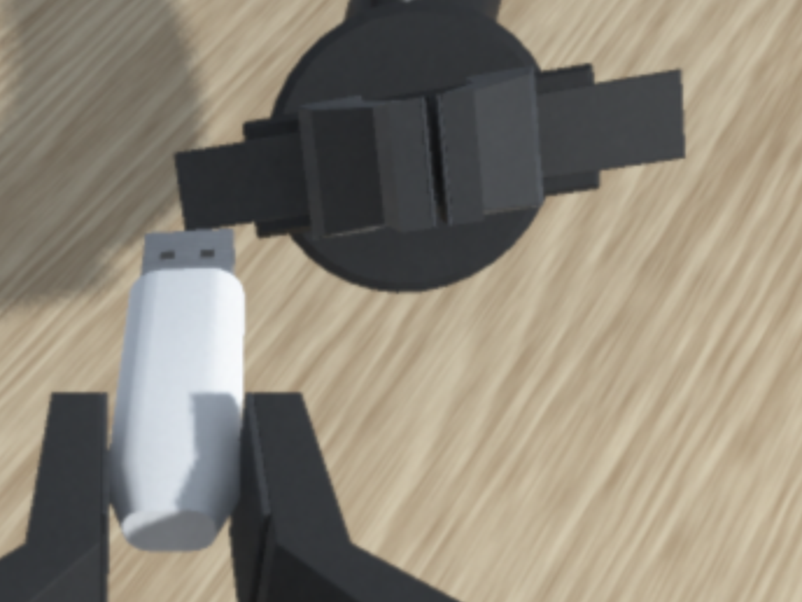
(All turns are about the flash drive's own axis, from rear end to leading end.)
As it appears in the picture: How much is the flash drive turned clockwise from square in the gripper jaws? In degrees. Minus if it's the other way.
-7.6
